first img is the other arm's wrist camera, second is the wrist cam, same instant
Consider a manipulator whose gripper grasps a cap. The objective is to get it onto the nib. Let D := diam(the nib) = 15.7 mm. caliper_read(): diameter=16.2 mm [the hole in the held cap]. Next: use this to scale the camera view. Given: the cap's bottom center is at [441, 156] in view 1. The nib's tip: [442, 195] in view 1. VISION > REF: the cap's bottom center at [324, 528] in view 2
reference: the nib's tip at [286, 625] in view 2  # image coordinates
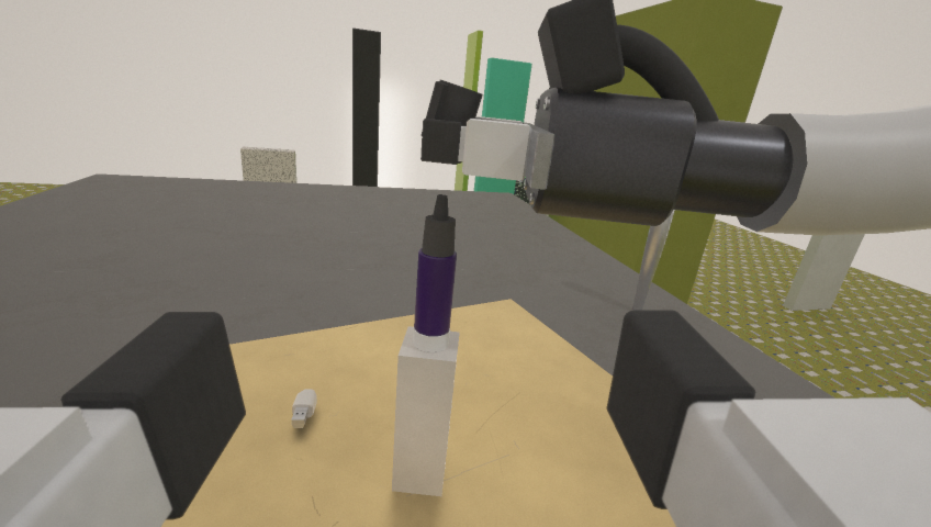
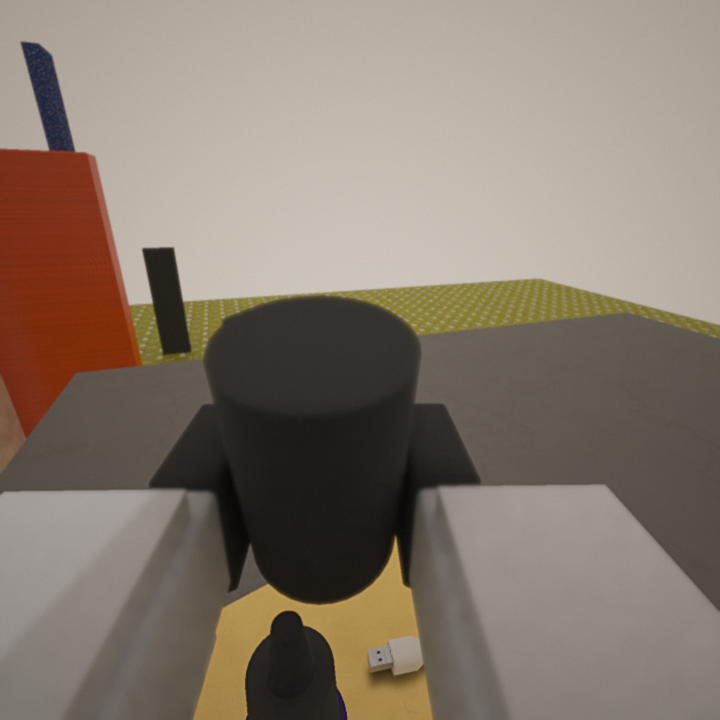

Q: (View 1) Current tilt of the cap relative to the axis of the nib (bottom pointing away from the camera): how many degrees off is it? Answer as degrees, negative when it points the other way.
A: 1.1
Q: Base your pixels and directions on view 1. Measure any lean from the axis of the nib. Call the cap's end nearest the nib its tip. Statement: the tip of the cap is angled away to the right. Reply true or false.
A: false
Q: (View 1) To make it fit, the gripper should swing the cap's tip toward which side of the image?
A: Right
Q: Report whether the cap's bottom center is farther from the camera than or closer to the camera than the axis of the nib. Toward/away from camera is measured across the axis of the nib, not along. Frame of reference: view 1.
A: farther
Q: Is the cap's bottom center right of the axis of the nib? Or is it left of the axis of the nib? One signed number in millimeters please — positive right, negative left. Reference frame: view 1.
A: -1.9
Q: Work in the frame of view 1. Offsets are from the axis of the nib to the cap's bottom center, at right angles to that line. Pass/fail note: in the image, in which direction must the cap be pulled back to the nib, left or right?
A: Right
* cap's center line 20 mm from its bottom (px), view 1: [454, 112]
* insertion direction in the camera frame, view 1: [-0.10, 0.93, 0.36]
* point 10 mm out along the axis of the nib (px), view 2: [282, 579]
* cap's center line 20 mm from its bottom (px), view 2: [319, 425]
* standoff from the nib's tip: 16.8 mm
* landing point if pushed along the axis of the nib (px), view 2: [326, 608]
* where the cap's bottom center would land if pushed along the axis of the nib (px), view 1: [438, 192]
